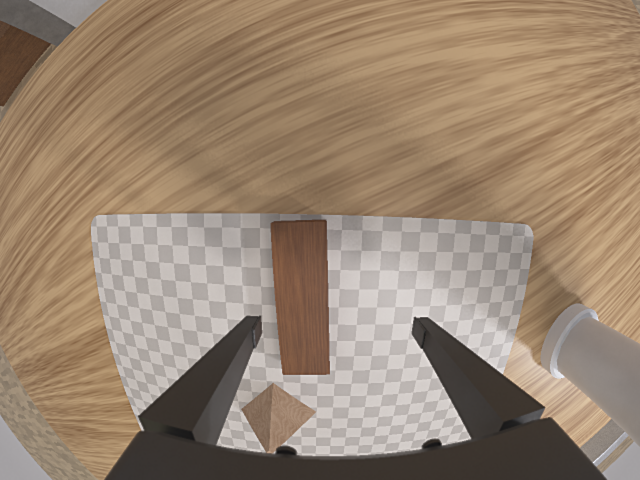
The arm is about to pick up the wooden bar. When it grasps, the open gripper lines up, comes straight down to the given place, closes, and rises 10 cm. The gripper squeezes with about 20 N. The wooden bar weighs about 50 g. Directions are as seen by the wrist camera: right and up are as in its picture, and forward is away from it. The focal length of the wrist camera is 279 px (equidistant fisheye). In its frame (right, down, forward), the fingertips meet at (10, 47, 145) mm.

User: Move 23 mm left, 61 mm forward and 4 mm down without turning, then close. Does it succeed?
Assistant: Yes.

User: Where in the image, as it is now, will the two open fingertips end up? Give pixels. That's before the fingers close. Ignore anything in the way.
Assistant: (248, 304) and (357, 307)

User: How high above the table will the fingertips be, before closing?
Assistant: 10 mm

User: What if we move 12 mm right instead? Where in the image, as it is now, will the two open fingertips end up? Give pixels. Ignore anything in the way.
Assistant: (284, 325) and (432, 323)

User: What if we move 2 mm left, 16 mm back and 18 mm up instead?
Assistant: (250, 298) and (421, 299)

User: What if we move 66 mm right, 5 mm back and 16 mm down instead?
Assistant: (384, 354) and (507, 341)

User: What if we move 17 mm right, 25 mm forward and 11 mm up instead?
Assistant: (297, 296) and (426, 296)

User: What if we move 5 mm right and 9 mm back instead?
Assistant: (268, 329) and (426, 329)

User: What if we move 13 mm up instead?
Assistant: (261, 301) and (413, 302)

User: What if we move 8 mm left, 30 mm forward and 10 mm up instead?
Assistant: (258, 295) and (386, 298)

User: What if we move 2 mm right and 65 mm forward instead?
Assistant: (281, 299) and (388, 300)
